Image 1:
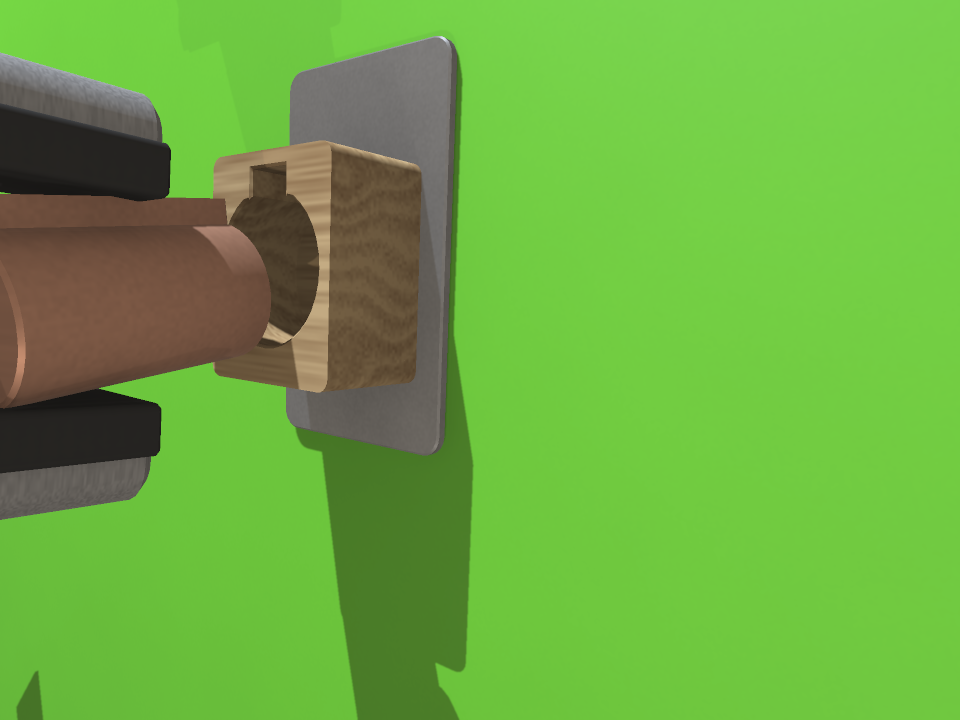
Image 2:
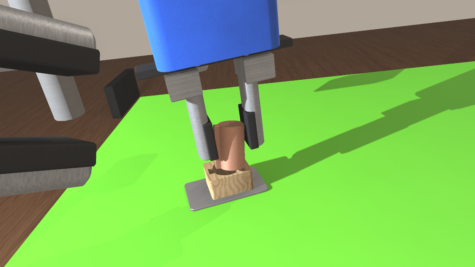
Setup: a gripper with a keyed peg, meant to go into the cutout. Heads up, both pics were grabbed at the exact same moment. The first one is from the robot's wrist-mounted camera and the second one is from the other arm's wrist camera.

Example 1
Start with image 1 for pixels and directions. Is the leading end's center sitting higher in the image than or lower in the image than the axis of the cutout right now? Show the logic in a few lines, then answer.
Leading end at (224, 290), cutout at (266, 268)
Gap along the axis ≈ 3.5 mm
Pushed straight in, it lands at (242, 291)
Its miss has a component of 24.3 px down in the image
Scale that way ≈ 6.1 px/mm
Offset = 24.3 / 6.1 = 4.0 mm
So: lower
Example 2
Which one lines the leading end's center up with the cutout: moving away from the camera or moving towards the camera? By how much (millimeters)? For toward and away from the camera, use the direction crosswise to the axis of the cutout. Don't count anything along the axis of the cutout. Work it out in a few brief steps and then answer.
Image 1: leading end at (224, 290), cutout at (266, 268)
Image 2: leading end at (232, 166), cutout at (226, 166)
Let g be the gap along the axis, d the offset away from image 1's camera, and s the offset downward in image 1
s ≈ 4.0 mm
In image 1 it looks 6.5 mm out along the axis: 0.81 g + 0.59 d - 0.01 s = 6.5
In image 2 it looks -0.1 mm out along the axis: 0.85 g - 0.53 d + 0.09 s = -0.1
Solving: g = 3.4 mm, d = 6.4 mm
So: 6.4 mm towards
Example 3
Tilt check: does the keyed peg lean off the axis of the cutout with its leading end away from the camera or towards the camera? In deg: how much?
8° away
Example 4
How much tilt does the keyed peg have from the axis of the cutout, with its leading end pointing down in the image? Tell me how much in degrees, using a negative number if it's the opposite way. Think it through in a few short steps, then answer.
Leading end at (224, 290)
30 mm back along its center line: (36, 313)
If it were straight, that would be at (17, 283)
The difference has a component of 28.4 px down in the image
At about 7.8 px/mm, that's 28.4 / 7.8 = 3.6 mm
Its tail end leans asin(3.6 / 30) = 7° that way, so its leading end points up in the image
So: -7
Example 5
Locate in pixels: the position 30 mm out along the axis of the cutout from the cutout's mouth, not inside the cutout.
(67, 254)
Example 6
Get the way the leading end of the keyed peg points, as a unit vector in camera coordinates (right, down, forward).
[0.49, -0.18, 0.85]
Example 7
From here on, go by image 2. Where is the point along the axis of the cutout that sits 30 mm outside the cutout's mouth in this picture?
(222, 136)
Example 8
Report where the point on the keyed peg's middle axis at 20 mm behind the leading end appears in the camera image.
(231, 144)
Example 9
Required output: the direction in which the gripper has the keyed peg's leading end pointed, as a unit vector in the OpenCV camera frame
[0.03, 0.96, 0.29]
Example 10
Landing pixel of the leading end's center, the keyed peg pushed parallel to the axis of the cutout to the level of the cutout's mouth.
(232, 169)
